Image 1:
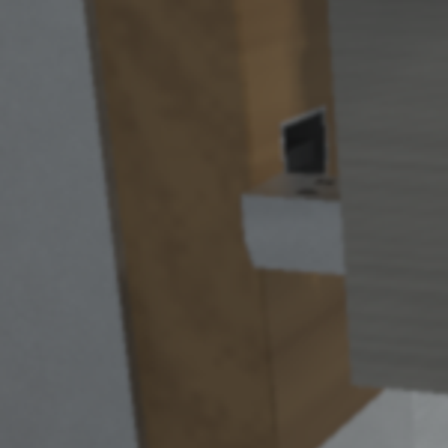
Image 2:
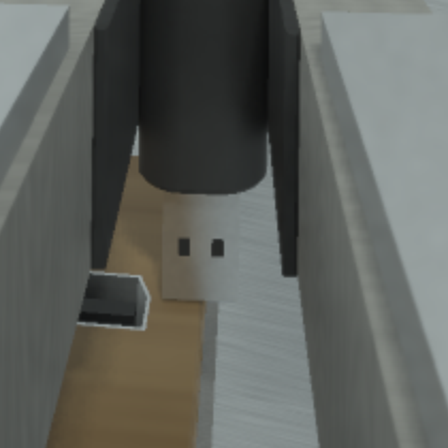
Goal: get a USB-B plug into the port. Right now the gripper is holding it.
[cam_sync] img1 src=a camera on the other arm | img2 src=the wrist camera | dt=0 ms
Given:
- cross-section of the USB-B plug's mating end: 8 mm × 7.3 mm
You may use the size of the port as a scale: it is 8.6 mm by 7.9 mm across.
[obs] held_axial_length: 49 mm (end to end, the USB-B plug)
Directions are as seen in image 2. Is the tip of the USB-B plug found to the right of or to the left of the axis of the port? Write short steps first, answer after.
Tip at [201, 281], port at [105, 298]
Gap along the axis ≈ 0.3 mm
Pushed straight in, it lands at [201, 284]
Its miss has a component of 95.1 px to the right
Scale that way ≈ 9.44 px/mm
Offset = 95.1 / 9.44 = 10.1 mm
Final answer: right

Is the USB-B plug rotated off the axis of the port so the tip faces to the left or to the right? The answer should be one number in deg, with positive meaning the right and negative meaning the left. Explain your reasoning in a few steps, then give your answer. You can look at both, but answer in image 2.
Tip at [201, 281]
20 mm back along its center line: [203, 95]
If it were straight, that would be at [210, 96]
The difference has a component of 6.6 px to the left
At about 9.3 px/mm, that's 6.6 / 9.3 = 0.7 mm
Its tail end leans asin(0.7 / 20) = 2° that way, so its tip points to the right
Final answer: 2

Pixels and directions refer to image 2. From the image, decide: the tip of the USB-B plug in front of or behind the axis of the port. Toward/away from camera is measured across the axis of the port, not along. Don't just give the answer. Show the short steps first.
Image 2: tip at [201, 281], port at [105, 298]
Image 1: tip at [262, 220], port at [306, 157]
Let g be the gap along the axis, d the offset away from image 2's camera, and s the offset to the right in image 2
s ≈ 10.1 mm
In image 2 it looks 1.7 mm out along the axis: 0.84 g + 0.55 d - 0.03 s = 1.7
In image 1 it looks 6.1 mm across the axis (down is positive): 0.95 d + 0.32 s = 6.1
Solving: g = 0.4 mm, d = 3.0 mm
Final answer: behind

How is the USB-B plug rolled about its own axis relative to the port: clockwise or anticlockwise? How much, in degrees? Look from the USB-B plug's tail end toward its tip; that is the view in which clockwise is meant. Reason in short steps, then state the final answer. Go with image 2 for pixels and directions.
Across its tip, its midline runs from [164, 279] to [238, 282]
Matched to the port, that would run from [164, 279] to [238, 283]
So it's rolled about 1° anticlockwise
Final answer: anticlockwise, 1°

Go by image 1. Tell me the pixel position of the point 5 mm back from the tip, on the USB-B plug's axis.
[312, 224]

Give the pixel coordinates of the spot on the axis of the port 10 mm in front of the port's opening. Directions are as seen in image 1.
[399, 163]

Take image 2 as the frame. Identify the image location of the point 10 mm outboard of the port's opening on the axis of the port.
[109, 203]

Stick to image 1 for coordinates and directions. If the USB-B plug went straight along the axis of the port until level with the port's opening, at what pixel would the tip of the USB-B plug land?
[259, 220]
